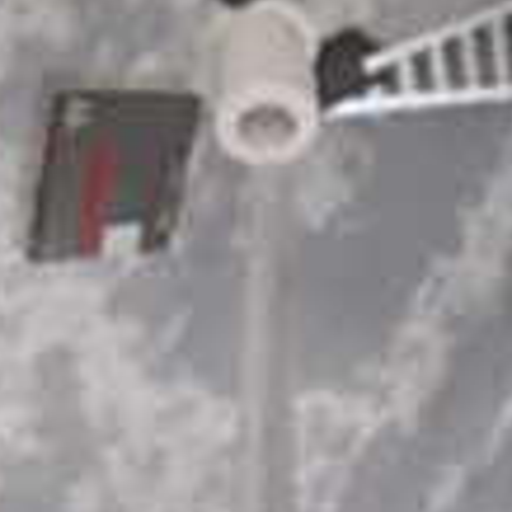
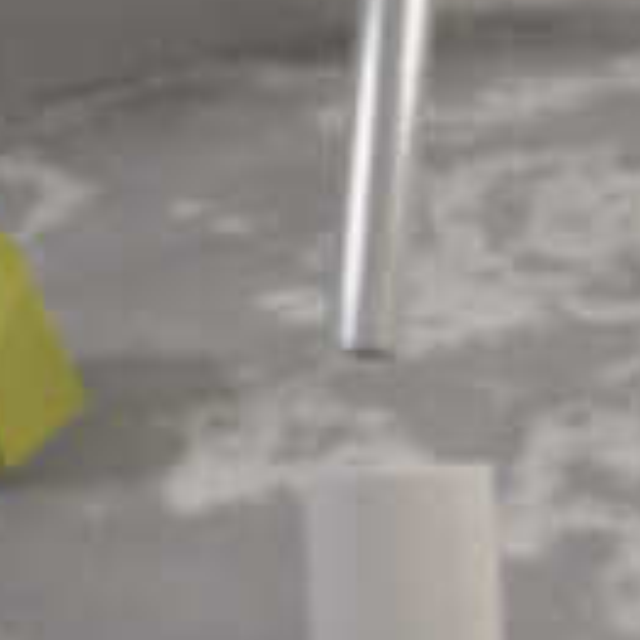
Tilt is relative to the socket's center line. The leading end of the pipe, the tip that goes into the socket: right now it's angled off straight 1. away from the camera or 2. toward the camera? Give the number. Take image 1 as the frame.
1

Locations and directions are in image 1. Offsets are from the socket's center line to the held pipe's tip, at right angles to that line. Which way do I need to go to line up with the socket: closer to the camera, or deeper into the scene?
Closer to the camera.

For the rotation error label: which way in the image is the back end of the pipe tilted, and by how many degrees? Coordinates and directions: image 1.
Left, 4°
